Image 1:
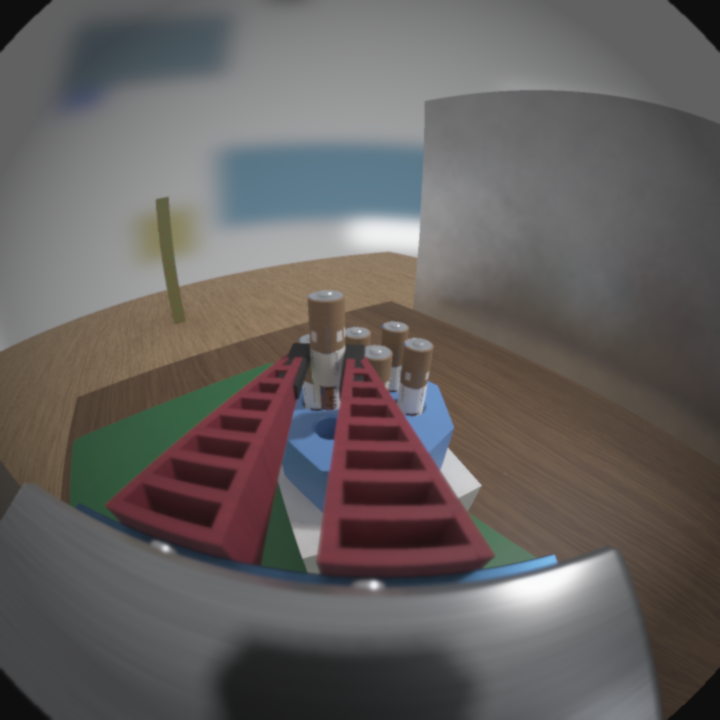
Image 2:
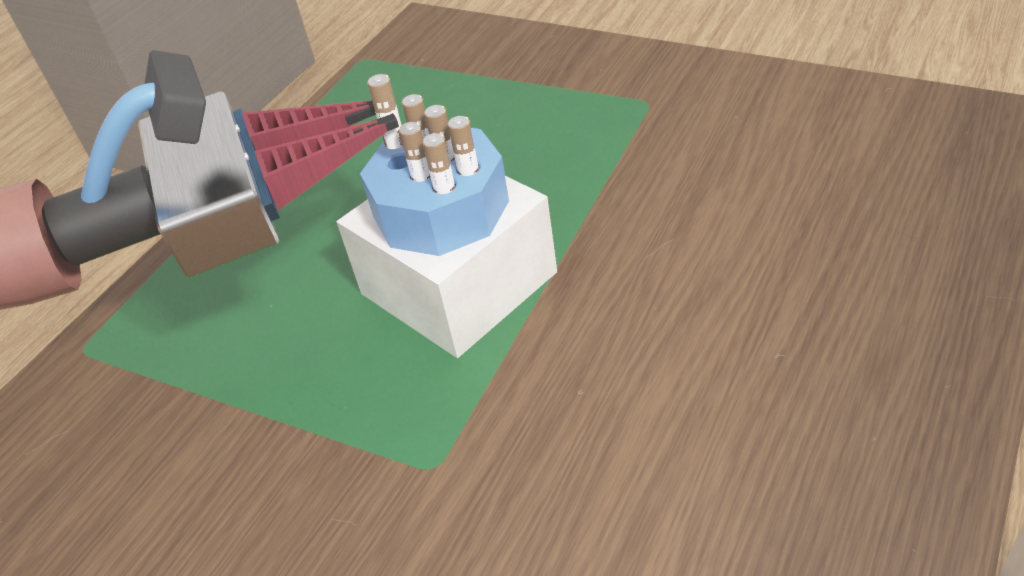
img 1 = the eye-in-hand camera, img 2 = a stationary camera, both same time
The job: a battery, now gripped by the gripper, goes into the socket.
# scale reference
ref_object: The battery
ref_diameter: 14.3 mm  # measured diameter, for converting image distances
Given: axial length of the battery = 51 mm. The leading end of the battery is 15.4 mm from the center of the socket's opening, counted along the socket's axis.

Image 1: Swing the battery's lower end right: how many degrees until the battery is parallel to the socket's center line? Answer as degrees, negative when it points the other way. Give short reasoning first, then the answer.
Lower end at (329,401)
50 mm back along its center line: (326,295)
If it were straight, that would be at (326,295)
The difference has a component of 0.1 px left
At about 2.64 px/mm, that's 0.1 / 2.64 = 0.0 mm
Its back end leans asin(0.0 / 50) = 0° that way
Answer: 0
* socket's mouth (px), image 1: (330,426)
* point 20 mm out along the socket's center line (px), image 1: (329,394)
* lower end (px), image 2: (395,142)
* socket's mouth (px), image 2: (398,161)
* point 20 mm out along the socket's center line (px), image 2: (392,137)
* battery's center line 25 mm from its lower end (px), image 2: (386,112)
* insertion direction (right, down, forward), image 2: [0.13, 0.70, 0.70]
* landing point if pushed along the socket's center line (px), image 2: (399,161)
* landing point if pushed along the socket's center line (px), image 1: (330,425)
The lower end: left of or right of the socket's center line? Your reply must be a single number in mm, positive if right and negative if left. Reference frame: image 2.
0.7
